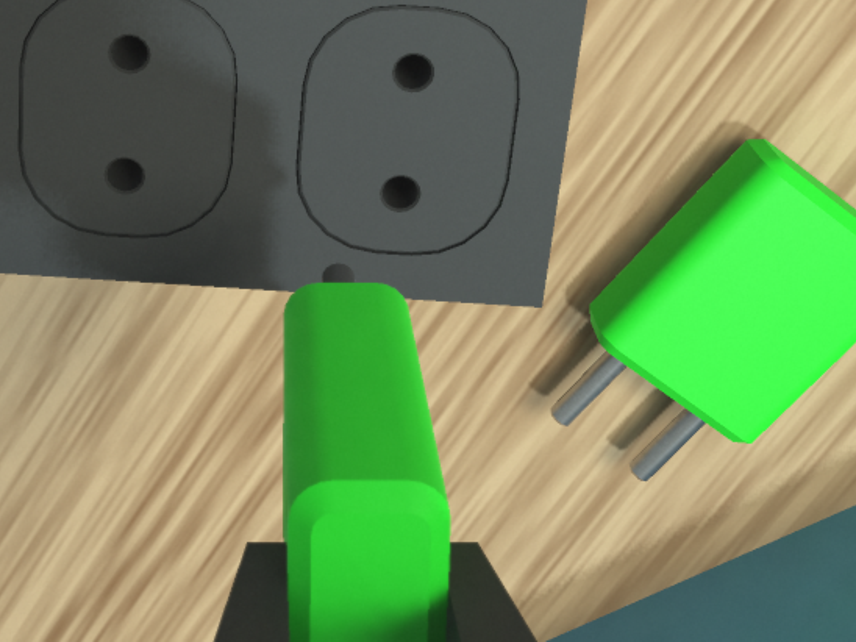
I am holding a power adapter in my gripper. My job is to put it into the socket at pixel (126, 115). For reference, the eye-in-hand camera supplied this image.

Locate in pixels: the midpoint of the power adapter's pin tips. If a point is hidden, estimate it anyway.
[336, 340]
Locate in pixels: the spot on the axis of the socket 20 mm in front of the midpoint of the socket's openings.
[111, 172]
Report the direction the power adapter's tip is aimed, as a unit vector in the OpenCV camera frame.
[0.00, -0.29, 0.96]
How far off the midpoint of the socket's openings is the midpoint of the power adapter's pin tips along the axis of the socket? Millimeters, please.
23.2 mm
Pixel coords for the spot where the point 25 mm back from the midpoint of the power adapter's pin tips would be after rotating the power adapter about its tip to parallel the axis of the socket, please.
[345, 451]
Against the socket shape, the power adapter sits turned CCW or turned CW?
CCW
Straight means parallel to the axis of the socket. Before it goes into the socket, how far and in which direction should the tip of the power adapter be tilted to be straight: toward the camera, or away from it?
2° toward the camera
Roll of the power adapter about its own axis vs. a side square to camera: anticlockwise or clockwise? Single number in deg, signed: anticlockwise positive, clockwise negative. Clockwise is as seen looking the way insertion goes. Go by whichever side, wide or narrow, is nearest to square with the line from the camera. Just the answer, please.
-6
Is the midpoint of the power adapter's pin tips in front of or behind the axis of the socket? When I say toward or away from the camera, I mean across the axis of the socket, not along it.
behind
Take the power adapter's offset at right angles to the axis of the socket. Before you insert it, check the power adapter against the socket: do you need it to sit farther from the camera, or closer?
Closer
